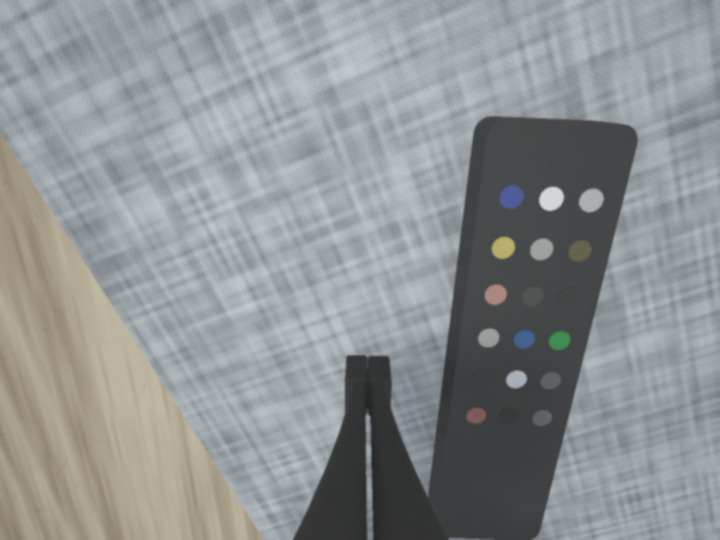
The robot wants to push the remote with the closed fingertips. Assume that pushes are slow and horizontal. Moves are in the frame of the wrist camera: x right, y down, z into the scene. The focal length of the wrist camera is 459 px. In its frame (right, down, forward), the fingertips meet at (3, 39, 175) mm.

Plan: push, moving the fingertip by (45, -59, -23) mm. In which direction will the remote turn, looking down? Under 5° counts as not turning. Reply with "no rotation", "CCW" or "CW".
CW

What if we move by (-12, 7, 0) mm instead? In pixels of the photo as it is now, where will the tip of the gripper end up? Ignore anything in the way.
(334, 390)
